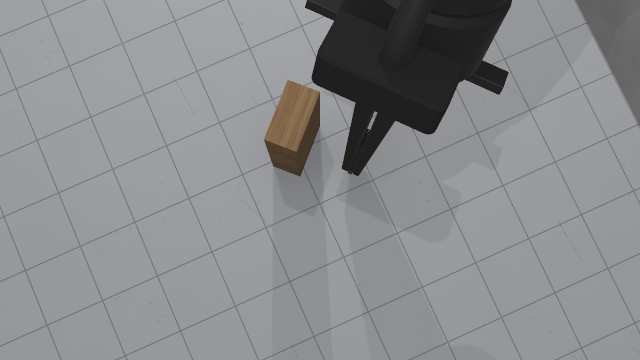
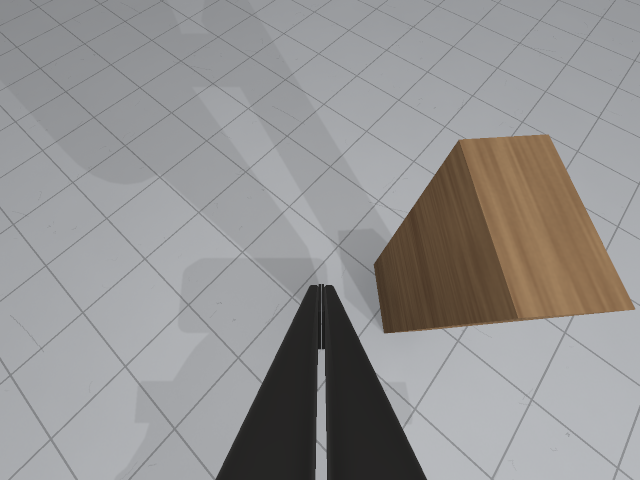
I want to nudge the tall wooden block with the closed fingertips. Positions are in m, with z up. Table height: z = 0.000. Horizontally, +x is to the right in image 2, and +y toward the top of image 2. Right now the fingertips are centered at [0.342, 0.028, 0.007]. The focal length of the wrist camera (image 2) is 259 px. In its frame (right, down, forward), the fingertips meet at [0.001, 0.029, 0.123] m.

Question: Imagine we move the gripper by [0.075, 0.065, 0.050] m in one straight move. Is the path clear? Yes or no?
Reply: No

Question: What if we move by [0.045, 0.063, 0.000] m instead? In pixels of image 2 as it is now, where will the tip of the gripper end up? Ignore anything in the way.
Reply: [401, 185]

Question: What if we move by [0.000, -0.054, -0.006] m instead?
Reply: [321, 430]
